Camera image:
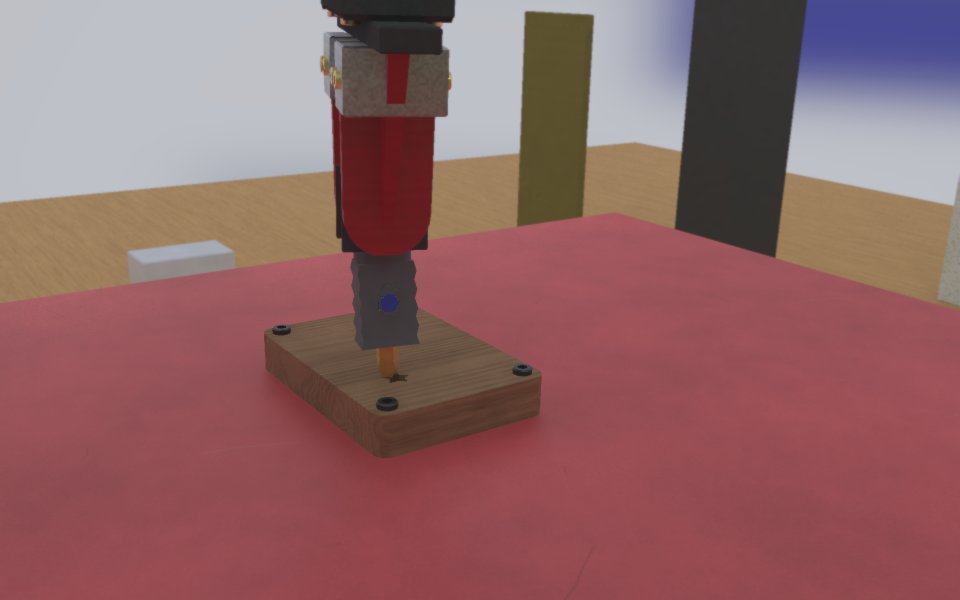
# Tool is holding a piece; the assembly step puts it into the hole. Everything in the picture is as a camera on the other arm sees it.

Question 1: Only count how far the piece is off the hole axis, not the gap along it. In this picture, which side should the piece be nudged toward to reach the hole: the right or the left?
It should be nudged toward the right.

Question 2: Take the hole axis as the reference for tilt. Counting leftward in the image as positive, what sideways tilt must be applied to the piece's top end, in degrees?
-3°

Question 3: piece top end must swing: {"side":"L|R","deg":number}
{"side":"R","deg":3}

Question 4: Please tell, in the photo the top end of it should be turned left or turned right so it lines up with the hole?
right

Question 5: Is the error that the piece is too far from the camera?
No

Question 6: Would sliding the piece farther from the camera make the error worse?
No

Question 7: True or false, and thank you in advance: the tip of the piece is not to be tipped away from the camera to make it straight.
False
